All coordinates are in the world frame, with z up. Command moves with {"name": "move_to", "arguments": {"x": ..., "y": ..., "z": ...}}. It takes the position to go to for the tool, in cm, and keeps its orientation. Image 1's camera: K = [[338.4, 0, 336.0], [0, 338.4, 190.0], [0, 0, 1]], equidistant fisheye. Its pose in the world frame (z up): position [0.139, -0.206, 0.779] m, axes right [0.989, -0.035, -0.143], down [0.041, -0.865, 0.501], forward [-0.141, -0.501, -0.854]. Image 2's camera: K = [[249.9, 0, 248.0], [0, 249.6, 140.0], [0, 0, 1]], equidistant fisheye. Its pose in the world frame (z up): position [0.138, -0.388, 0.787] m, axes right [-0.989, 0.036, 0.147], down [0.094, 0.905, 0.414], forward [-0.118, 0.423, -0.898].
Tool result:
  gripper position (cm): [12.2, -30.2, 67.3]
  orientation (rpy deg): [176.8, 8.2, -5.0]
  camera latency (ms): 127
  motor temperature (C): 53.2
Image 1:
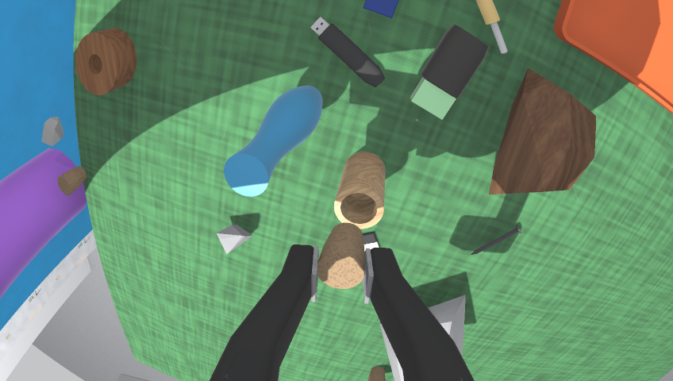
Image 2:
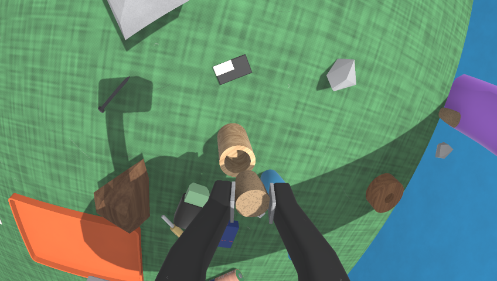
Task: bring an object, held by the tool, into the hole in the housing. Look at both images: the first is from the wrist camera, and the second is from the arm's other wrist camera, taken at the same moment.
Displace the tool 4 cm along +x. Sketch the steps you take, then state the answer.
Now at [12.2, -30.2, 67.3]
Move by [4.0, 0.0, 0.0]
x: 12.2 + 4.0 = 16.2
y: -30.2 + 0.0 = -30.2
z: 67.3 + 0.0 = 67.3
=> {"name": "move_to", "arguments": {"x": 16.2, "y": -30.2, "z": 67.3}}
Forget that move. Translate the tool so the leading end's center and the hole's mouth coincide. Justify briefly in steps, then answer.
Now at [12.2, -30.2, 67.3]
Move by [0.3, 0.0, -2.3]
x: 12.2 + 0.3 = 12.5
y: -30.2 + 0.0 = -30.2
z: 67.3 - 2.3 = 65.0
=> {"name": "move_to", "arguments": {"x": 12.5, "y": -30.2, "z": 65.0}}
